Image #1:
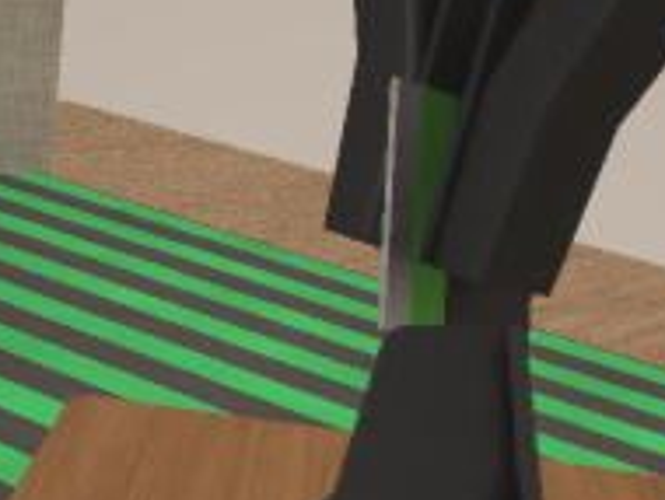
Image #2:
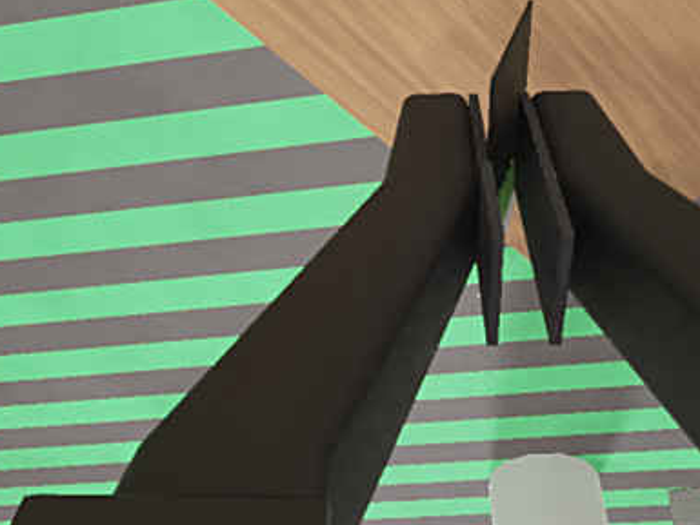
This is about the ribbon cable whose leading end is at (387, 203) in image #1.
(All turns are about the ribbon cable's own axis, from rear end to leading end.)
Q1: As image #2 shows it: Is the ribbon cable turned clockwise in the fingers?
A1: yes
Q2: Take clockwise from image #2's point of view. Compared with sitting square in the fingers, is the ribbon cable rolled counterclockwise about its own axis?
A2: no
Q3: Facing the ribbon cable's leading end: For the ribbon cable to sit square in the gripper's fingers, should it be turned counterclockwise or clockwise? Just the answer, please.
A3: clockwise
